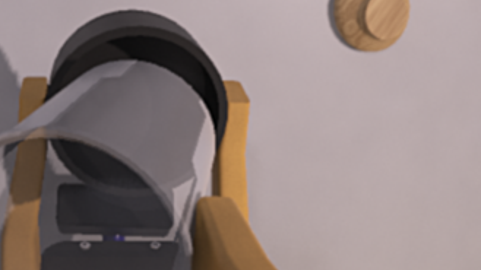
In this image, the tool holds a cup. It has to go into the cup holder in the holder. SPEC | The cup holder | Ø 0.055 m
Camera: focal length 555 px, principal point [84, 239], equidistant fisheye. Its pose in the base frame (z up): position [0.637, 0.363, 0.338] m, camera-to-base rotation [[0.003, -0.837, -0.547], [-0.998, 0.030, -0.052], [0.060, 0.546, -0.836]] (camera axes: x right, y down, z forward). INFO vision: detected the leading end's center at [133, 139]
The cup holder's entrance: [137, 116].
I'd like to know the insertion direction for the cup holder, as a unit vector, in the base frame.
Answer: [0.01, -0.06, -1.00]
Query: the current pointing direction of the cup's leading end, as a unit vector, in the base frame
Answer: [0.01, -0.38, -0.93]
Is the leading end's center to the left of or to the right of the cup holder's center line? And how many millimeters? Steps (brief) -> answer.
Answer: Leading end at [133, 139], cup holder at [137, 116]
Gap along the axis ≈ 19.3 mm
Pushed straight in, it lands at [128, 116]
Its miss has a component of 8.6 px left
Scale that way ≈ 3.04 px/mm
Offset = 8.6 / 3.04 = 2.8 mm
Answer: 2.8 mm left
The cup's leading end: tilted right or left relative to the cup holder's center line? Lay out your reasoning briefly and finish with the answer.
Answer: Leading end at [133, 139]
50 mm back along its center line: [77, 224]
If it were straight, that would be at [151, 231]
The difference has a component of 70.6 px left
At about 4.53 px/mm, that's 70.6 / 4.53 = 15.6 mm
Its tail end leans asin(15.6 / 50) = 18° that way, so its leading end points right
Answer: right
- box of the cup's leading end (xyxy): [57, 60, 215, 210]
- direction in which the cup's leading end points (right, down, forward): [0.32, -0.53, 0.79]
